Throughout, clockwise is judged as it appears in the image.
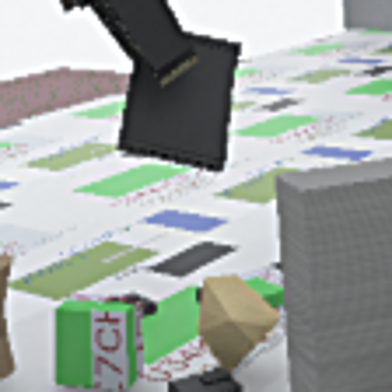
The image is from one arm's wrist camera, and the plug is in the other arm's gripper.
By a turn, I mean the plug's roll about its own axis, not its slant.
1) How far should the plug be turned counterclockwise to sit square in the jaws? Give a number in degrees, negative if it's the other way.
23

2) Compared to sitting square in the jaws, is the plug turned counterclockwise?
no
